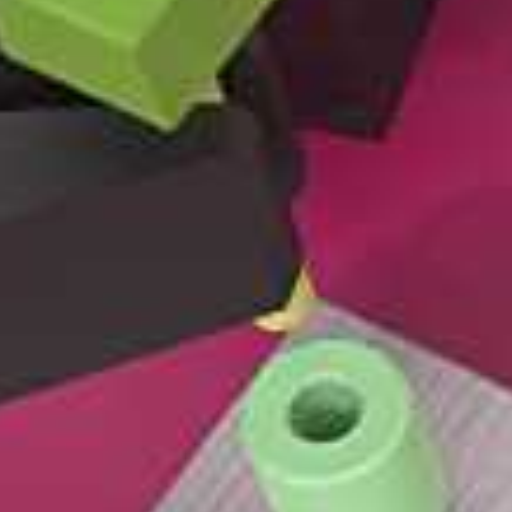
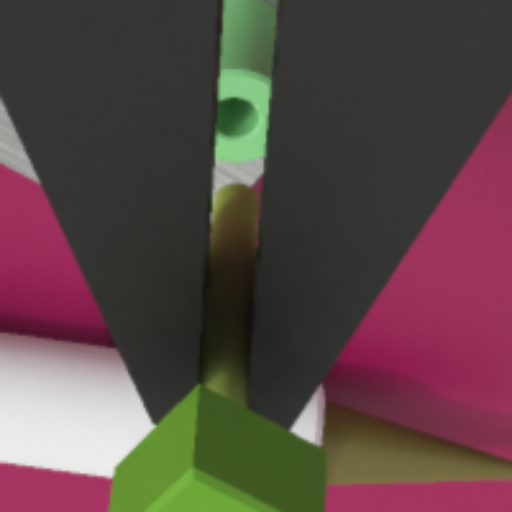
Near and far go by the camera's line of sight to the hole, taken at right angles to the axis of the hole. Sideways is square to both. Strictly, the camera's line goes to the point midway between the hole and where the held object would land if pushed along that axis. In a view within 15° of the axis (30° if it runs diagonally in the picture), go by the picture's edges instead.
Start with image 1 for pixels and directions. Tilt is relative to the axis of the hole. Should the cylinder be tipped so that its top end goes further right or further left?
right

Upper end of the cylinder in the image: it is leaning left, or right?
left

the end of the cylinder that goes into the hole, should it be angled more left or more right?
left

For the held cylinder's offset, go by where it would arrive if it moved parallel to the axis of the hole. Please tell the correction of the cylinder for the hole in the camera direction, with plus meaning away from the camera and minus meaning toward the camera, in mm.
-1 mm

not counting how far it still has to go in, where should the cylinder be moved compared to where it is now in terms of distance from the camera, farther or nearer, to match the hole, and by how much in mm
nearer, 1 mm

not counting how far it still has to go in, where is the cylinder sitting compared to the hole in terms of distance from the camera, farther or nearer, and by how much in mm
farther, 1 mm
